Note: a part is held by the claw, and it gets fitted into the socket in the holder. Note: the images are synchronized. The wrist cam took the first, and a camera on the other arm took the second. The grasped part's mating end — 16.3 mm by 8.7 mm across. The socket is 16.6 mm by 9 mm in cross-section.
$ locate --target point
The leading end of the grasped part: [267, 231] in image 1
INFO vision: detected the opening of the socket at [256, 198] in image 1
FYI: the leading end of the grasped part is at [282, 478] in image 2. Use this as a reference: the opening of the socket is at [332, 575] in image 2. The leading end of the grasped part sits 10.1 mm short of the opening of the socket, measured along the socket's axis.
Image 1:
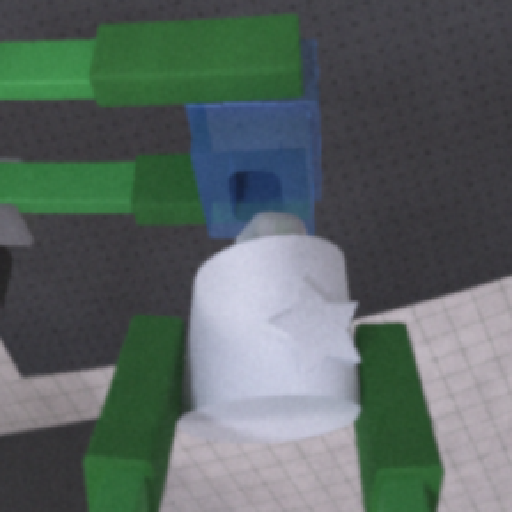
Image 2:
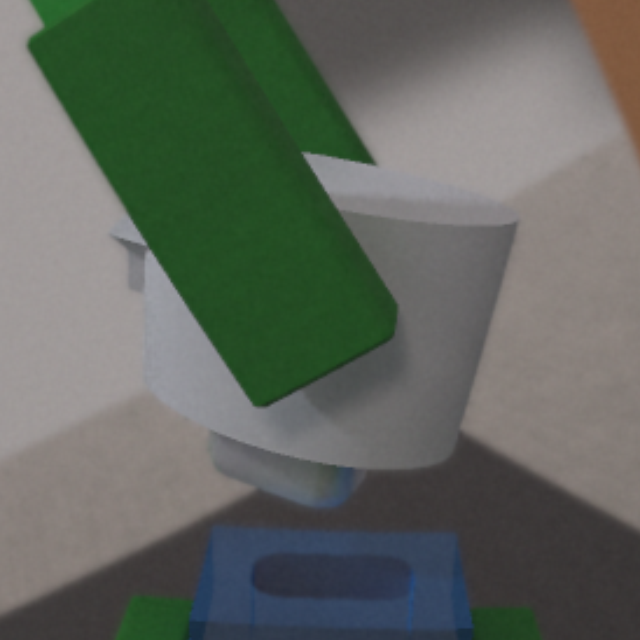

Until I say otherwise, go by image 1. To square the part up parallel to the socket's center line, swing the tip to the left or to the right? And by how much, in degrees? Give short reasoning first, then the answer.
Tip at [267, 231]
30 mm back along its center line: [265, 411]
If it were straight, that would be at [261, 404]
The difference has a component of 4.5 px to the right
At about 7.07 px/mm, that's 4.5 / 7.07 = 0.6 mm
Its tail end leans asin(0.6 / 30) = 1° that way, so its tip points to the left
=> 1° right

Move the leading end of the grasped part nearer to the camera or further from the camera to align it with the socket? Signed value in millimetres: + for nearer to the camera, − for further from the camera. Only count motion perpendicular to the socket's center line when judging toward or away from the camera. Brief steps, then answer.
Image 1: tip at [267, 231], socket at [256, 198]
Image 2: tip at [282, 478], socket at [332, 575]
Let g be the gap along the axis, d the offset away from image 1's camera, and s the offset to the right in image 1
s ≈ 2.1 mm
In image 1 it looks 5.3 mm out along the axis: 0.83 g + 0.55 d = 5.3
In image 2 it looks -5.4 mm across the axis (right is positive): 1.0 d + 0.09 s = -5.4
Solving: g = 10.1 mm, d = -5.6 mm
=> -5.6

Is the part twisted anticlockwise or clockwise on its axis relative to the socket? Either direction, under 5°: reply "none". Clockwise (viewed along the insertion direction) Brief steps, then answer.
Across its tip, its midline runs from [245, 227] to [289, 234]
Matched to the socket, that would run from [244, 231] to [291, 230]
So it's rolled about 24° clockwise
=> Clockwise

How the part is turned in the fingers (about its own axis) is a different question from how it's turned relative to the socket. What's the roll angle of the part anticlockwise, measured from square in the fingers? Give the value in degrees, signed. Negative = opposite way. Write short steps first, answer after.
Across its tip, its midline runs from [245, 227] to [289, 234]
Square in the fingers, that would run from [244, 230] to [291, 231]
So it's rolled about 20° clockwise
=> -20

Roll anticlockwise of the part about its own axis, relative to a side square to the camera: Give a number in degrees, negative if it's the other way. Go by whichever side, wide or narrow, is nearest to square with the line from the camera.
-20

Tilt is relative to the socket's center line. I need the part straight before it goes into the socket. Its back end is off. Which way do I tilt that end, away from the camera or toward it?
Toward the camera.
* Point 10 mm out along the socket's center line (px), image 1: [254, 247]
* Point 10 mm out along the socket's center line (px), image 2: [335, 492]
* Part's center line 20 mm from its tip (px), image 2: [310, 296]
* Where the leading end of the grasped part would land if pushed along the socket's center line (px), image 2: [281, 561]
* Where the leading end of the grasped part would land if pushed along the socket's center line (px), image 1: [269, 180]
